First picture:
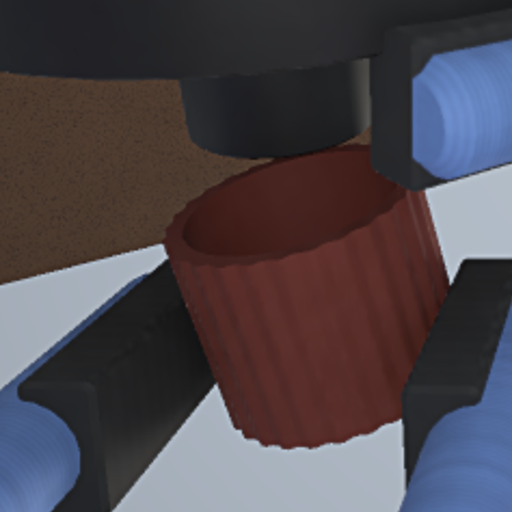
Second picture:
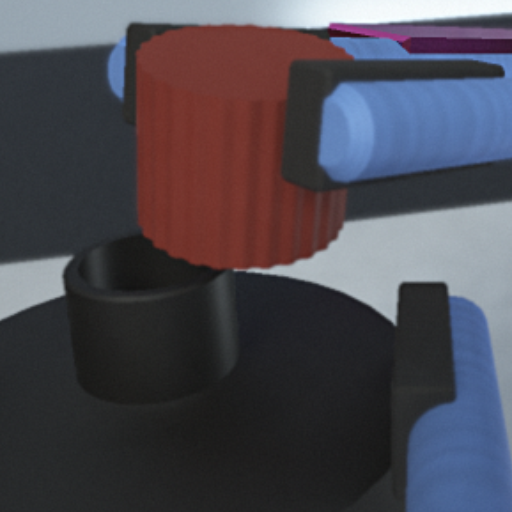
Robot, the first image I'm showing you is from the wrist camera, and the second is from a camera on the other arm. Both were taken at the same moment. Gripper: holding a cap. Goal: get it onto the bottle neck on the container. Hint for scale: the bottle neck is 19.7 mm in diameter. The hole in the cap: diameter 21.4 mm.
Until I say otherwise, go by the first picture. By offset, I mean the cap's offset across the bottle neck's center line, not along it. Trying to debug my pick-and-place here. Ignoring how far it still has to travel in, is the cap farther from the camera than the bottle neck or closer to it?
Closer

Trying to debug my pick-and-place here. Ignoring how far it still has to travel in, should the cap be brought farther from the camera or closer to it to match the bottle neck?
Farther

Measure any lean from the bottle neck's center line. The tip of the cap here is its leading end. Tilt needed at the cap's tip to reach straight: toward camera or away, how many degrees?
Toward, 3°

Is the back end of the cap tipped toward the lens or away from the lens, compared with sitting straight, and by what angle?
Toward the lens, 3°

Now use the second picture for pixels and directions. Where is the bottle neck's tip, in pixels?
[149, 259]

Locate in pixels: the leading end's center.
[243, 214]

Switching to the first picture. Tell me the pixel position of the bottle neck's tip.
[285, 121]

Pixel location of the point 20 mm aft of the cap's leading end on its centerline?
[347, 363]

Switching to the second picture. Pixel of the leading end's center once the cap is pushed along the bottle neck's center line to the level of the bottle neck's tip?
[244, 239]

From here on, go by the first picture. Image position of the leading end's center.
[293, 199]

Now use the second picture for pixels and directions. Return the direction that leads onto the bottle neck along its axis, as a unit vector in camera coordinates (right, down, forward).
[0.00, 0.95, 0.32]

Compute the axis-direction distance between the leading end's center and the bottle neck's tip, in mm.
3.5 mm

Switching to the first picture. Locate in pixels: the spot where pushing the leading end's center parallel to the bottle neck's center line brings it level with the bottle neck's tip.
[289, 167]

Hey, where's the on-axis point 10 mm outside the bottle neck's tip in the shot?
[297, 203]

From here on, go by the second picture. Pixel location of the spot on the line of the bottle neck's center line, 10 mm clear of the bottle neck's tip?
[141, 181]

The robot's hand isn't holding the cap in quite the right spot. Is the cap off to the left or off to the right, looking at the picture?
It's off to the right.

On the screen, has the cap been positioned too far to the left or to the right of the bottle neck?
It has been positioned too far to the right.
